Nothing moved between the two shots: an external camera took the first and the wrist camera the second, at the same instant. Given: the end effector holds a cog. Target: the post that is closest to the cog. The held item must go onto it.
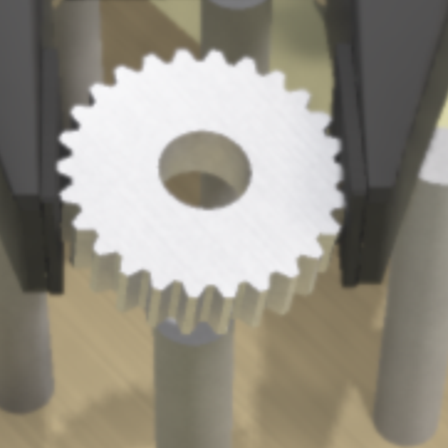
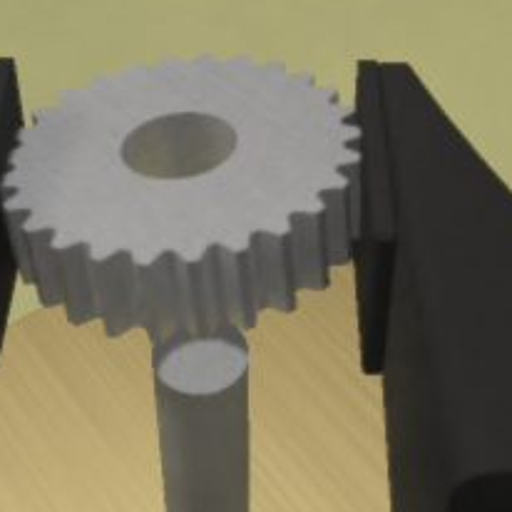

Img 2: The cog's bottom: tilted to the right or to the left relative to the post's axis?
Right

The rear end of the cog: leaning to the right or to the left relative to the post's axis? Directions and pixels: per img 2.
Left

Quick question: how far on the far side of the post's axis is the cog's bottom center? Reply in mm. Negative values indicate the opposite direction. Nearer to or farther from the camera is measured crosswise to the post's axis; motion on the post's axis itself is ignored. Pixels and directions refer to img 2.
1

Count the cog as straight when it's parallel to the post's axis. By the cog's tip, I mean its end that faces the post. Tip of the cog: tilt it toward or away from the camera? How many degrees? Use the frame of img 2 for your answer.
Away, 10°

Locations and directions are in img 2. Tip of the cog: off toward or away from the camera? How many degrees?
Toward, 10°

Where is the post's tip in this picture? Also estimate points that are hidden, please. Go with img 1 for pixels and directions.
[193, 312]

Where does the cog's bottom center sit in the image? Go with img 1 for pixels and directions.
[197, 209]

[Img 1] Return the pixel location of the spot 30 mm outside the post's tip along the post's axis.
[193, 120]

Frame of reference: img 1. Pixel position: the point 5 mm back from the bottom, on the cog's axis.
[202, 183]

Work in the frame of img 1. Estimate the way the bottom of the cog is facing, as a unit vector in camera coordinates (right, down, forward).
[-0.13, 0.48, 0.87]

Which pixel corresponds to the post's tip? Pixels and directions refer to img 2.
[200, 352]

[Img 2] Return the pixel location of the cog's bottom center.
[189, 218]

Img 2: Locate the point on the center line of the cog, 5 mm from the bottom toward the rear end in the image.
[182, 169]

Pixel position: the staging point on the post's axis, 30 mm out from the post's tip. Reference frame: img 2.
[188, 111]

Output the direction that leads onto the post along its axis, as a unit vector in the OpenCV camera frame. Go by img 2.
[0.02, 0.76, 0.65]

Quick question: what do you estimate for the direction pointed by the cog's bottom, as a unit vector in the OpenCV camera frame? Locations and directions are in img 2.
[0.10, 0.85, 0.51]

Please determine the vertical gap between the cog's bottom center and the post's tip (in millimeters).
17 mm

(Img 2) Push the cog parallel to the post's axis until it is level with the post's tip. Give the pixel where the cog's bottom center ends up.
[196, 347]

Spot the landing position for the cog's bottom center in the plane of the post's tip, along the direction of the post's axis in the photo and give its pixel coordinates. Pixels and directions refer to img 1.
[197, 316]

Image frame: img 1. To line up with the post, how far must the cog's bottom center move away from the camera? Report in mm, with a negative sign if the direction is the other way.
1
